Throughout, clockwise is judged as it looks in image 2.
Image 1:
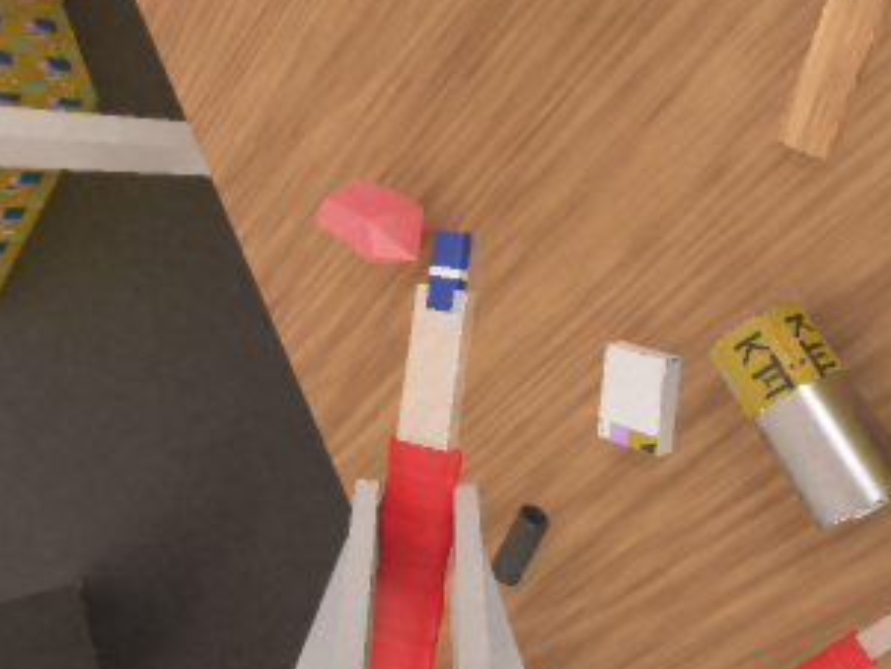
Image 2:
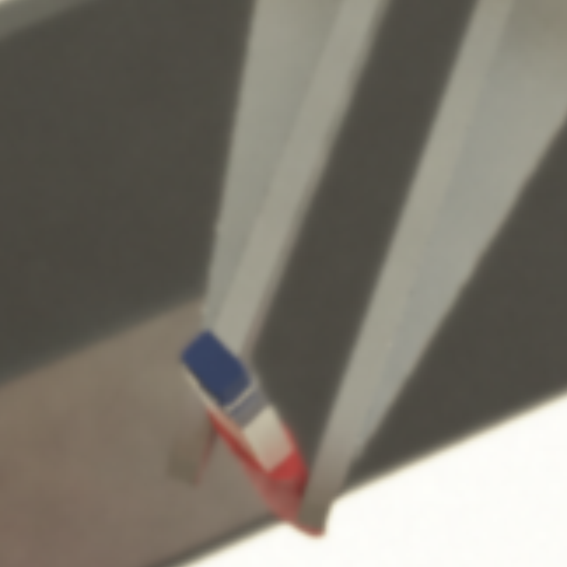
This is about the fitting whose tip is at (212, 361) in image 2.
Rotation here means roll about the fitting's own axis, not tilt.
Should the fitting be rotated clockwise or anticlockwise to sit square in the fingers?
anticlockwise
